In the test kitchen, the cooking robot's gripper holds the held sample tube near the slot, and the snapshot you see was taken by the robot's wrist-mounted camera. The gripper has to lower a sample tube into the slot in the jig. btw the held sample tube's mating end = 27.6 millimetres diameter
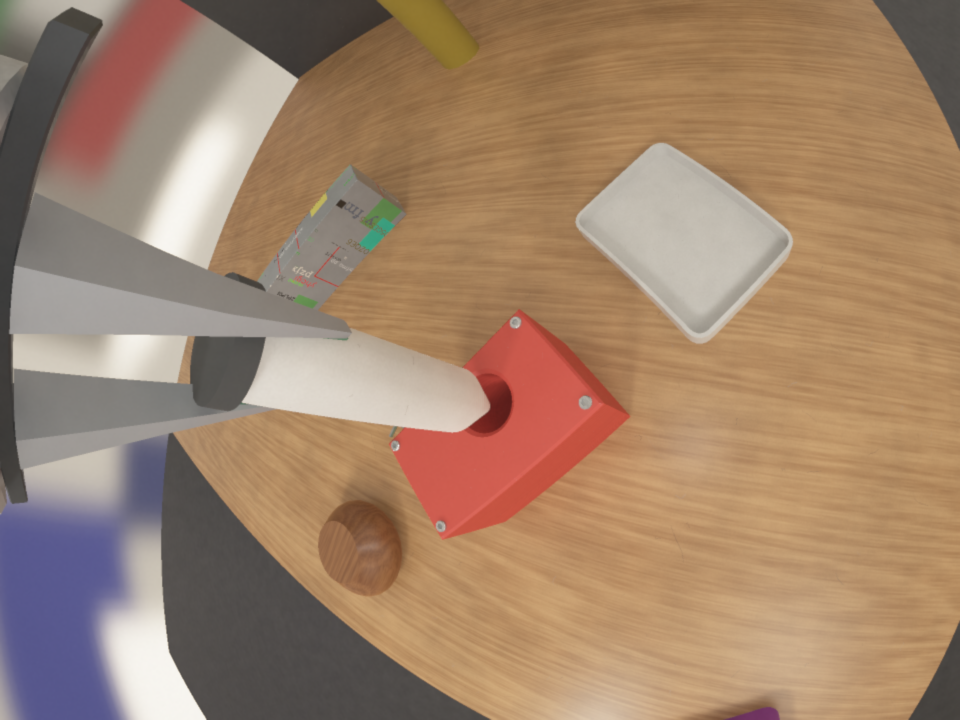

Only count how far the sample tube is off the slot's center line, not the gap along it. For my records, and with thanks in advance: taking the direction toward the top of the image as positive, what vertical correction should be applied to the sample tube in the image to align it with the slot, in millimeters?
+1.6 mm
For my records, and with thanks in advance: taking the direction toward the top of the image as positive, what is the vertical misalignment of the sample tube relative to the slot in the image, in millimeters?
-1.6 mm
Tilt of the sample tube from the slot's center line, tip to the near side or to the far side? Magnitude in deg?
0 degrees
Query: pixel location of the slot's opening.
[483, 402]
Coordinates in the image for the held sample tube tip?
[483, 406]
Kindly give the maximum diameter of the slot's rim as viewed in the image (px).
61 px
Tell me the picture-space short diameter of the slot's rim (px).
52 px
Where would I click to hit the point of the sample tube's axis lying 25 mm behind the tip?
[453, 399]
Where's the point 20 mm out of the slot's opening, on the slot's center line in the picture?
[459, 397]
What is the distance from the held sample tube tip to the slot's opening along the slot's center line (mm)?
1.7 mm
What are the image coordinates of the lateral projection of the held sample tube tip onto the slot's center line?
[481, 402]
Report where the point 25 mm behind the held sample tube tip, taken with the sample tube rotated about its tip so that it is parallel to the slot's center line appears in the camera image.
[453, 399]
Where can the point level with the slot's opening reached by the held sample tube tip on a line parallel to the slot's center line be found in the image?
[485, 406]
